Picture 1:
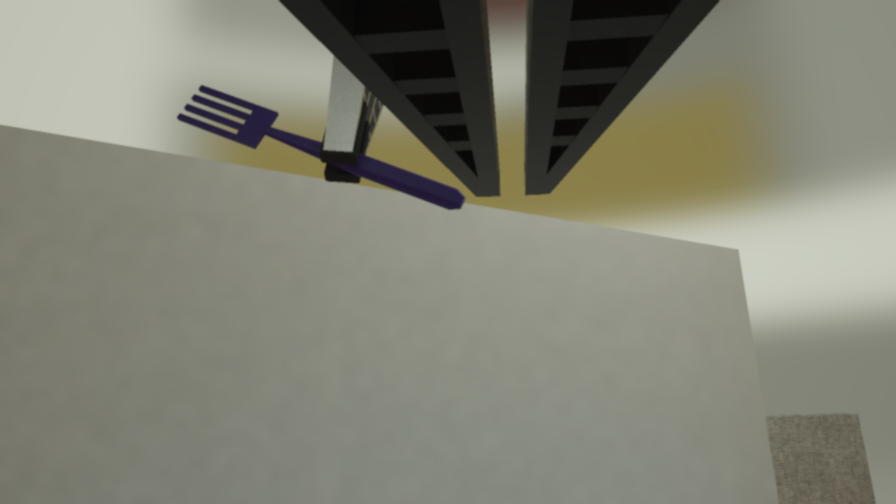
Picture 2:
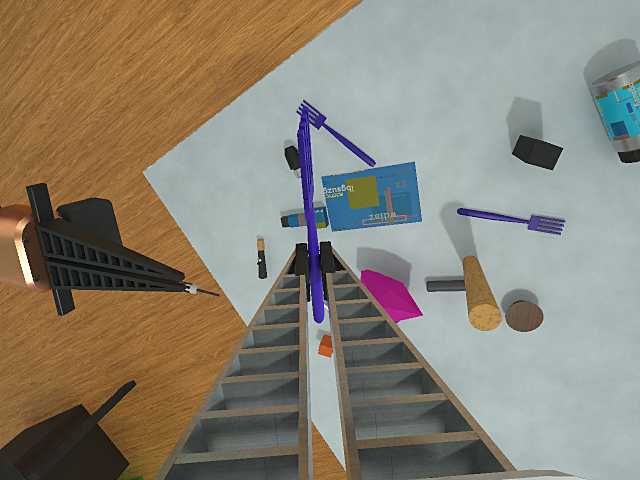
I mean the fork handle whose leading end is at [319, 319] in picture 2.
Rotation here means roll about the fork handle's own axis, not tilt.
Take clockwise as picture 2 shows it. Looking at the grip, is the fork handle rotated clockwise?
Yes
